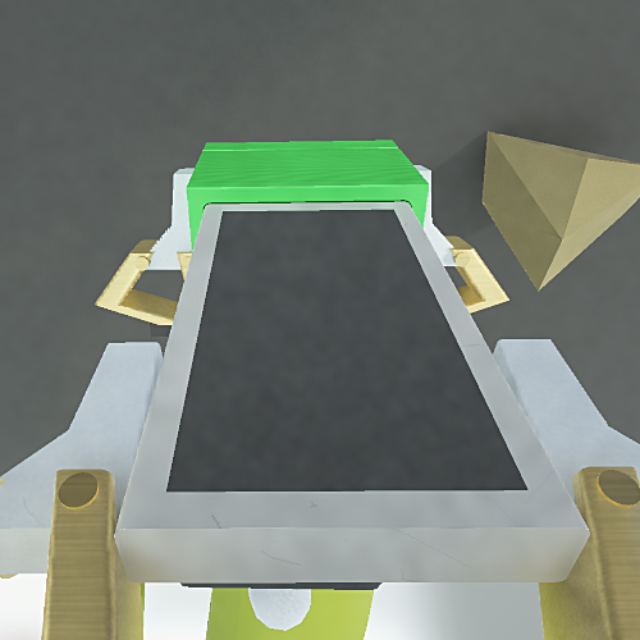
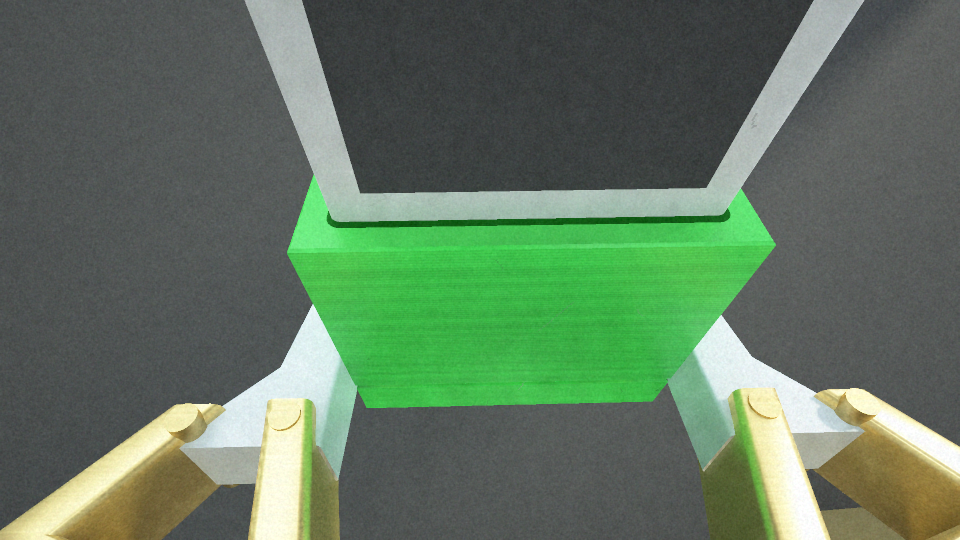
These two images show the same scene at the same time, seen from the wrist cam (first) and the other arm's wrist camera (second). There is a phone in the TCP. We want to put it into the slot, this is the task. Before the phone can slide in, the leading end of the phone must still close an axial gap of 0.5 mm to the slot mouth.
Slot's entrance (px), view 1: (306, 222)
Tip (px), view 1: (306, 221)
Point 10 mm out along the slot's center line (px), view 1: (309, 237)
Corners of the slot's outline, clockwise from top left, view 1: (202, 202), (412, 199), (407, 242), (205, 244)
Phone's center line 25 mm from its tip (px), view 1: (312, 266)
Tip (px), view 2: (526, 191)
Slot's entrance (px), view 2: (527, 195)
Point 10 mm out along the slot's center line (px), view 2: (534, 132)
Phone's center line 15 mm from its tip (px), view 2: (539, 91)
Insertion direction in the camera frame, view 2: [0.00, 0.63, 0.78]
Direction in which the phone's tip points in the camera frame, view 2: [0.00, 0.59, 0.81]
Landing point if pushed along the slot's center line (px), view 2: (526, 193)
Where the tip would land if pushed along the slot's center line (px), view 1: (306, 221)
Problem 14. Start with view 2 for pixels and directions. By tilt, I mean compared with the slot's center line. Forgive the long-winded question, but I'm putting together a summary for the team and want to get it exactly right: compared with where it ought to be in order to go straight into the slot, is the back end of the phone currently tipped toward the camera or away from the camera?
Toward
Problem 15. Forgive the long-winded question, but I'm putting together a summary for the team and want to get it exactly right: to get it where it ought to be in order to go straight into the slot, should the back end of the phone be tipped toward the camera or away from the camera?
Away
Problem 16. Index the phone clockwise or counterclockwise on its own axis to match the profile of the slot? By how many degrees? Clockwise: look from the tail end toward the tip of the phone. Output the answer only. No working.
0°
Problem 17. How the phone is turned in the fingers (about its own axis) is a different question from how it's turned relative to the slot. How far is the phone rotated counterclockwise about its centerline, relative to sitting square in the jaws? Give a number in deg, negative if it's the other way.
0
